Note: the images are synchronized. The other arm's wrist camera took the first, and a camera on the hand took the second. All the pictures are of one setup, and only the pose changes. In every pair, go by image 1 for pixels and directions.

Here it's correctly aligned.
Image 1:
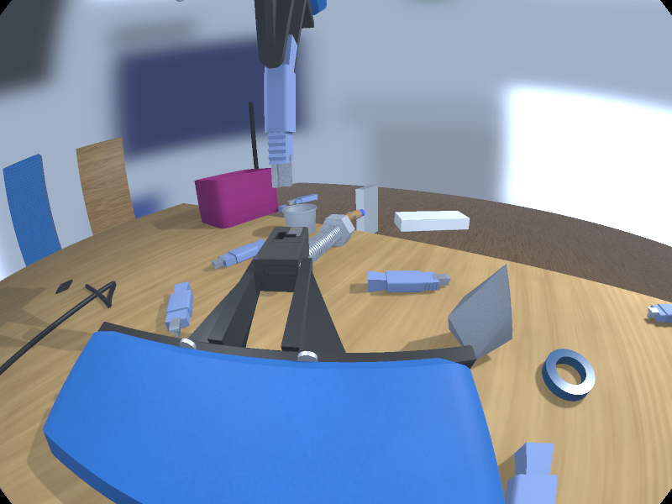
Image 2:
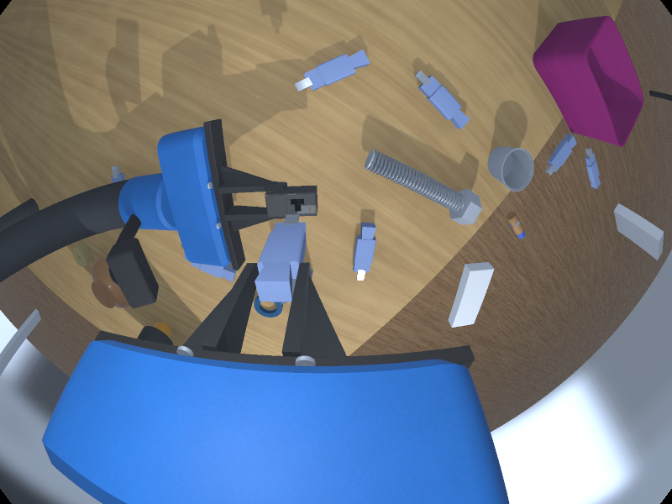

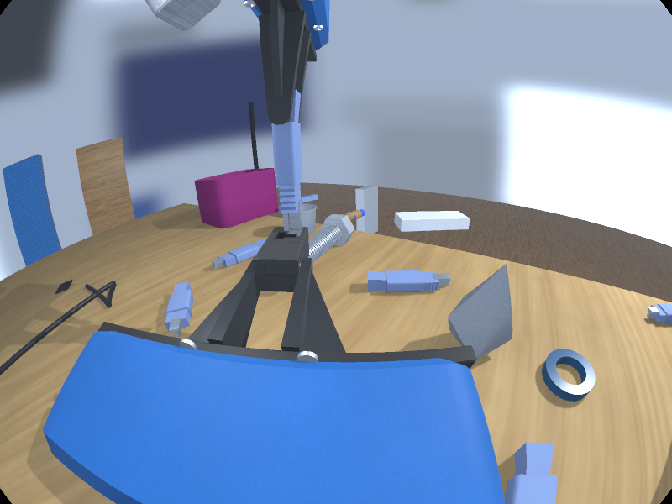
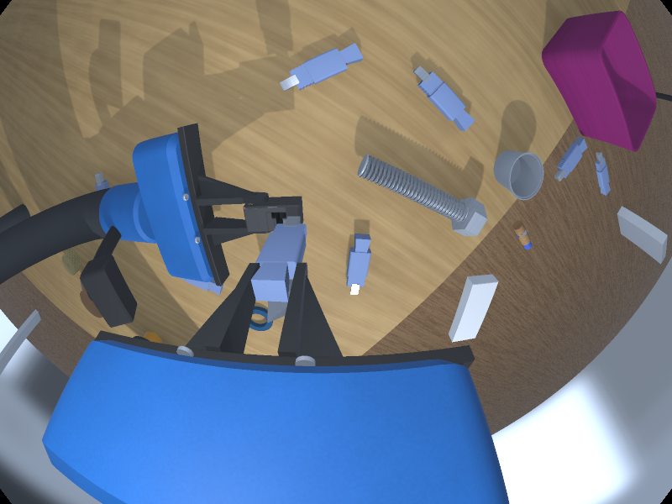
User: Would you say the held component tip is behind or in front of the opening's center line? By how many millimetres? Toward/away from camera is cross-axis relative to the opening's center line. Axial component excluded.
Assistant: Behind, 9 mm
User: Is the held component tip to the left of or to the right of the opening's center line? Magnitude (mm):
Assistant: Right, 4 mm
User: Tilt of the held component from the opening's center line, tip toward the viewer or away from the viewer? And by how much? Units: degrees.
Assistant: Away, 1 deg
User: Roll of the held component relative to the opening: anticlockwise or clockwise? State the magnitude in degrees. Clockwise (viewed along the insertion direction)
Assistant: 0 deg
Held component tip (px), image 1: [293, 227]
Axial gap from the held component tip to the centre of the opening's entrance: 0 mm

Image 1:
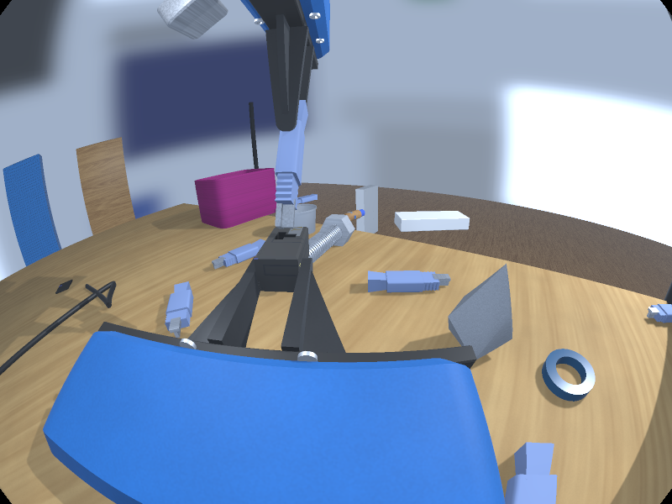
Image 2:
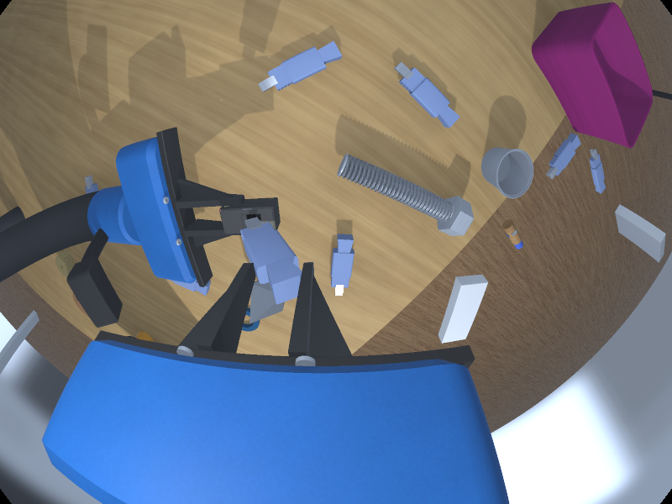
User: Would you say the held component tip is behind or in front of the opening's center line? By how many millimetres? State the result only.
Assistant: 0 mm
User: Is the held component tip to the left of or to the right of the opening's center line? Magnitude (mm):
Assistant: 0 mm
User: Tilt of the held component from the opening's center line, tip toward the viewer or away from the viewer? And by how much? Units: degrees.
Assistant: Toward, 28 deg
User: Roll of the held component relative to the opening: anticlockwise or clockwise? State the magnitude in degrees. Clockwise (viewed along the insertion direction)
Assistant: 0 deg
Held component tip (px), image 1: [285, 227]
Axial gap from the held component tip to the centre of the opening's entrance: 4 mm
